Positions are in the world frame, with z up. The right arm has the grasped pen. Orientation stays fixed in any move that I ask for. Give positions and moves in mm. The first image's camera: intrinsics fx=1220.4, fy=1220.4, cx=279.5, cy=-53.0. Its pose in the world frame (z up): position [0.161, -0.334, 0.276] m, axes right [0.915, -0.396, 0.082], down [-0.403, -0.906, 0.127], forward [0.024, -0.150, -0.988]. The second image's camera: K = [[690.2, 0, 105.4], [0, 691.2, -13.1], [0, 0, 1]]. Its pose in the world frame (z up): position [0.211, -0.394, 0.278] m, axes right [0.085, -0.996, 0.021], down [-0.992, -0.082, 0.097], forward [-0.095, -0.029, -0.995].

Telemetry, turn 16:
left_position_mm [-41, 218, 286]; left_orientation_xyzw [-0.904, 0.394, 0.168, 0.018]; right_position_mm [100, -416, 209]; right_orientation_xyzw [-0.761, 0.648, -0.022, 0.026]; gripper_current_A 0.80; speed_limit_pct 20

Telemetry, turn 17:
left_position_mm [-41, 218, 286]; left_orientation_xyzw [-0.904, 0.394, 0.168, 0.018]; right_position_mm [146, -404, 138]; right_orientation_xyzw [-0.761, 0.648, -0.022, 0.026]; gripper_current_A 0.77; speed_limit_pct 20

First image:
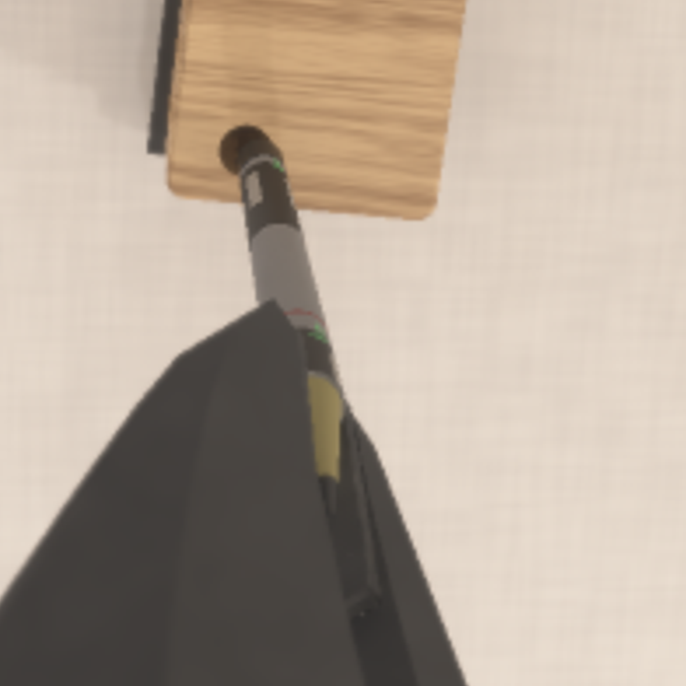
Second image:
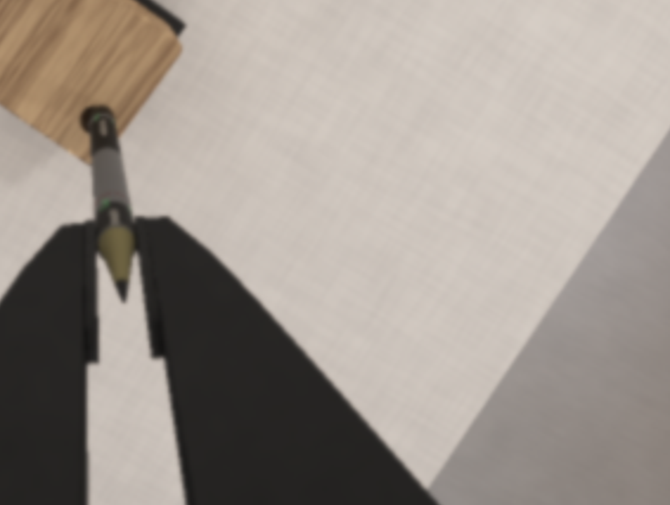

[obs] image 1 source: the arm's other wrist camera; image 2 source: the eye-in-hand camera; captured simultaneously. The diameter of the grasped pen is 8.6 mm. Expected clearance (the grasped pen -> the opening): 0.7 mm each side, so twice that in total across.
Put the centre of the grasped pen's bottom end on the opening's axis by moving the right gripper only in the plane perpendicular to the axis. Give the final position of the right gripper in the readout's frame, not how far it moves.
[144, -402, 138]
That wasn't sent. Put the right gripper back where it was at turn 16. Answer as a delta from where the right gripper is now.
[-46, -12, 71]
